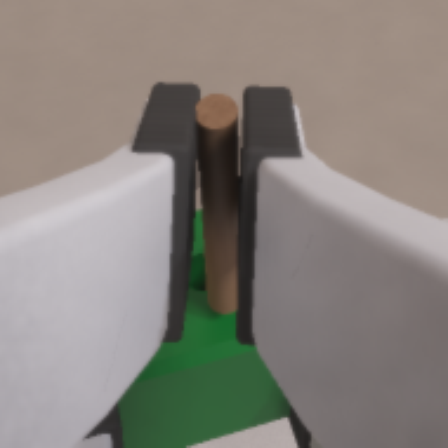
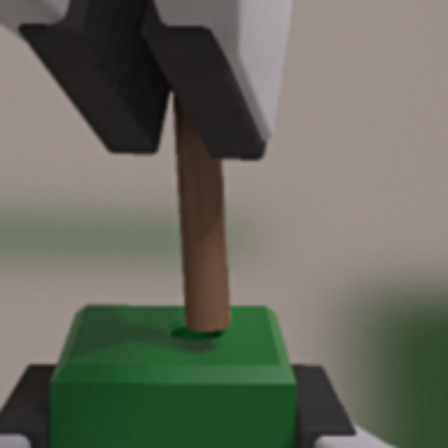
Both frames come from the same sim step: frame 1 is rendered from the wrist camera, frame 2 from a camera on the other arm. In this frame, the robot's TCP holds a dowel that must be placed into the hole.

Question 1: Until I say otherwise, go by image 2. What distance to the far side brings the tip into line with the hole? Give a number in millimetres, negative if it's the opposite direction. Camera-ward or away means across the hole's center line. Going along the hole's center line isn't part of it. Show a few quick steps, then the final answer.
Image 2: tip at (208, 323), hole at (196, 330)
Image 1: tip at (225, 296), hole at (204, 269)
Let g be the gap along the axis, d the offset away from image 2's camera, and s the offset to the right in image 2
s ≈ 1.3 mm
In image 2 it looks 0.8 mm out along the axis: 0.95 g + 0.32 d = 0.8
In image 1 it looks -3.5 mm out along the axis: 0.54 g + 0.81 d + 0.21 s = -3.5
Solving: g = 3.1 mm, d = -6.7 mm
Answer: +6.7
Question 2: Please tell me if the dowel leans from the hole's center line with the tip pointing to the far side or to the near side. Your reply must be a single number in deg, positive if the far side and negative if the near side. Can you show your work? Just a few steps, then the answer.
If it were straight, the dowel would be seen about 72° from end-on
It's seen about 70° from end-on
Its rear end leans 72 - 70 = 2° to the near side, so its tip points to the far side
Answer: +2
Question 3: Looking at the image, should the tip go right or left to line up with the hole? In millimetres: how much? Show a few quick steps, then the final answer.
Tip at (208, 323), hole at (196, 330)
Gap along the axis ≈ 3.0 mm
Pushed straight in, it lands at (207, 349)
Its miss has a component of 11.8 px right
Scale that way ≈ 8.82 px/mm
Offset = 11.8 / 8.82 = 1.3 mm
Answer: 1.3 mm left
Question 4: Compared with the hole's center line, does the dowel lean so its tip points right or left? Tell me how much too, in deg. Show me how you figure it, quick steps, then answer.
Tip at (208, 323)
20 mm back along its center line: (198, 143)
If it were straight, that would be at (209, 142)
The difference has a component of 11.4 px left
At about 9.29 px/mm, that's 11.4 / 9.29 = 1.2 mm
Its rear end leans asin(1.2 / 20) = 3° that way, so its tip points right
Answer: 3° right
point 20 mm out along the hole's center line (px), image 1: (206, 182)
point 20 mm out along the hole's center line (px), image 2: (197, 160)
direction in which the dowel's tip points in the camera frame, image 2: [0.05, 0.99, 0.12]
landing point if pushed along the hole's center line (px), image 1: (224, 308)
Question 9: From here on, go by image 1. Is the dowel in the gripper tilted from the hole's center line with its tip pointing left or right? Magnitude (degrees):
3° right
